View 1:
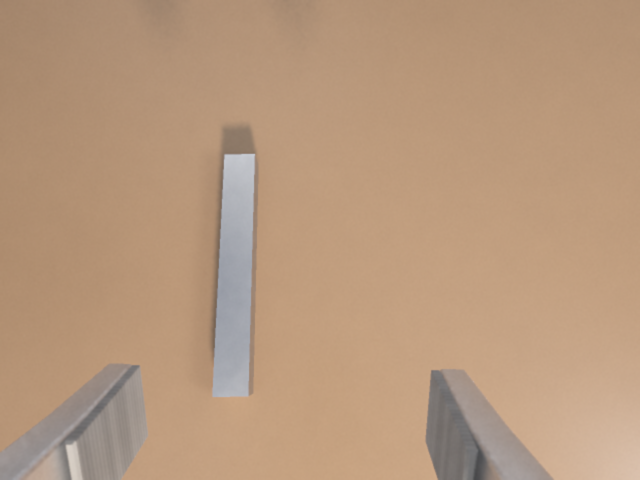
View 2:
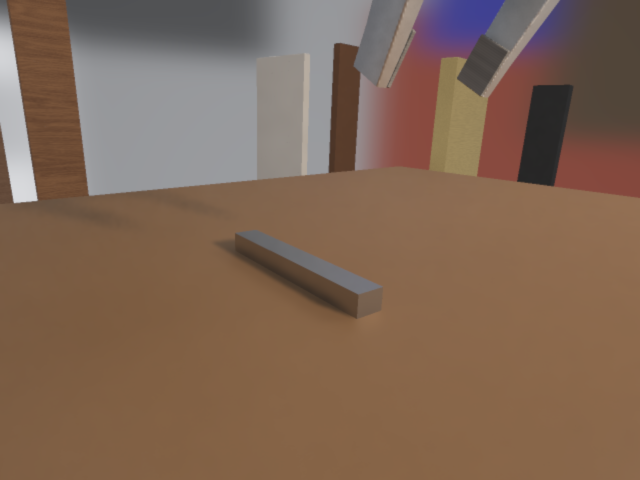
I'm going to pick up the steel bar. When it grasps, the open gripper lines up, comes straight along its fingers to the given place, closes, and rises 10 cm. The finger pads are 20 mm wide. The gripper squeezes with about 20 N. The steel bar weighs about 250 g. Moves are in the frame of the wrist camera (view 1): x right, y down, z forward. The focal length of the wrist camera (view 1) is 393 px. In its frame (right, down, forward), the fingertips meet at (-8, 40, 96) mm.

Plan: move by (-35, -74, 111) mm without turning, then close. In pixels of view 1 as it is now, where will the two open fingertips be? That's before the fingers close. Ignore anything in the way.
(171, 174) and (302, 175)

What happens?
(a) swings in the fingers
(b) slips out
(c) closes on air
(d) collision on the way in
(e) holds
c
